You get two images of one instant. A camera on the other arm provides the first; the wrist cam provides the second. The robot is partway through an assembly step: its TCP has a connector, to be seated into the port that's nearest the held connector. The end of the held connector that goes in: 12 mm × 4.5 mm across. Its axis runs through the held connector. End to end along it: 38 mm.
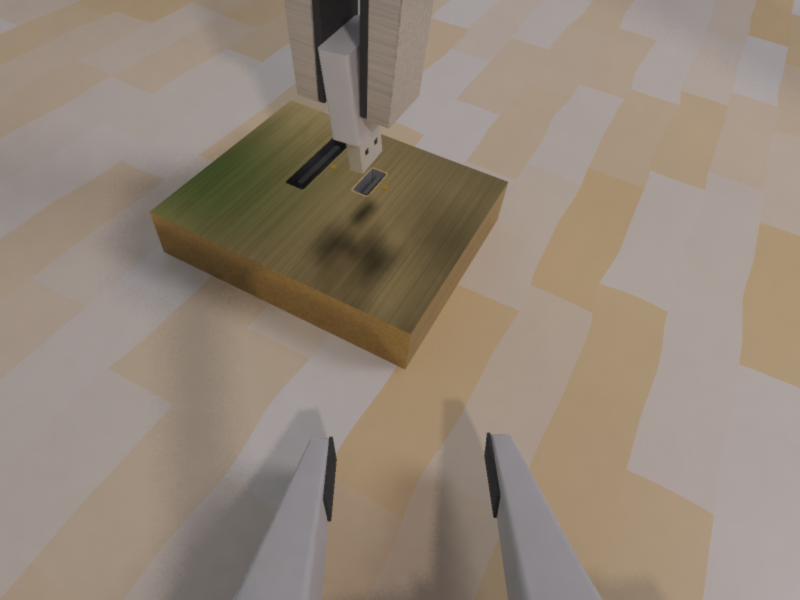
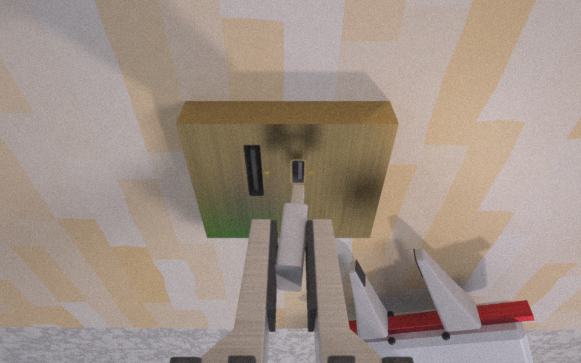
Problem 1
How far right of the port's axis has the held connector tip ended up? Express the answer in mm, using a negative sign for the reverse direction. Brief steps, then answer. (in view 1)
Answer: Tip at (366, 160), port at (369, 181)
Gap along the axis ≈ 10.1 mm
Pushed straight in, it lands at (365, 187)
Its miss has a component of 4.2 px left
Scale that way ≈ 3.2 px/mm
Offset = 4.2 / 3.2 = 1.3 mm
=> -1.3
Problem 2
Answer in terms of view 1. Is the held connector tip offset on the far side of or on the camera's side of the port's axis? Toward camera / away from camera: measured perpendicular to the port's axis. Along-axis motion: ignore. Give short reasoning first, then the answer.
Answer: View 1: tip at (366, 160), port at (369, 181)
View 2: tip at (298, 194), port at (298, 172)
Let g be the gap along the axis, d the offset away from view 1's camera, and s the offset to the right in view 1
s ≈ -1.3 mm
In view 1 it looks 6.1 mm out along the axis: 0.78 g + 0.63 d = 6.1
In view 2 it looks 9.0 mm out along the axis: 0.67 g - 0.67 d - 0.33 s = 9.0
Solving: g = 10.0 mm, d = -2.8 mm
=> camera's side
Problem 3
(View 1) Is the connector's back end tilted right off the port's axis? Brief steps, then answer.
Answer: Tip at (366, 160)
30 mm back along its center line: (355, 65)
If it were straight, that would be at (370, 64)
The difference has a component of 14.6 px left
At about 3.92 px/mm, that's 14.6 / 3.92 = 3.7 mm
Its back end leans asin(3.7 / 30) = 7° that way, so its tip points right
=> no
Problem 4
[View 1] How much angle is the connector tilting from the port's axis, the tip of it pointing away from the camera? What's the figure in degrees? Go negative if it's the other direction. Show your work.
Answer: If it were straight, the connector would be seen about 53° from end-on
It's seen about 53° from end-on
Its back end leans 53 - 53 = 0°
=> 0
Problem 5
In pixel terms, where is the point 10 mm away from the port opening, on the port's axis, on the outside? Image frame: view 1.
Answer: (371, 155)
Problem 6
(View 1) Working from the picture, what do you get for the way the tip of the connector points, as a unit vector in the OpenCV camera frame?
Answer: [0.05, 0.62, 0.78]
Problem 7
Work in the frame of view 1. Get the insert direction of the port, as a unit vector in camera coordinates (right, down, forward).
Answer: [-0.07, 0.63, 0.77]
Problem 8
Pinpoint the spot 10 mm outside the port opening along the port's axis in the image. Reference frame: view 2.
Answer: (298, 188)
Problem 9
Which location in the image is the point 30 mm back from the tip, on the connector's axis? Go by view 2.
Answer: (291, 258)
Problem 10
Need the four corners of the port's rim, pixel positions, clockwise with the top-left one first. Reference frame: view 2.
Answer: (292, 160), (304, 160), (304, 182), (291, 182)
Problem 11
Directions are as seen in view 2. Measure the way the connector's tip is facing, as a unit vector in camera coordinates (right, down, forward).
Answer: [0.10, -0.74, 0.66]
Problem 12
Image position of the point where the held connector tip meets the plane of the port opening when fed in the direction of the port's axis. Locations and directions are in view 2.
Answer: (298, 177)
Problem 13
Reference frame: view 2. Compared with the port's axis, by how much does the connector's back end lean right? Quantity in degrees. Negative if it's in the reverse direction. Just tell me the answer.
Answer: -6
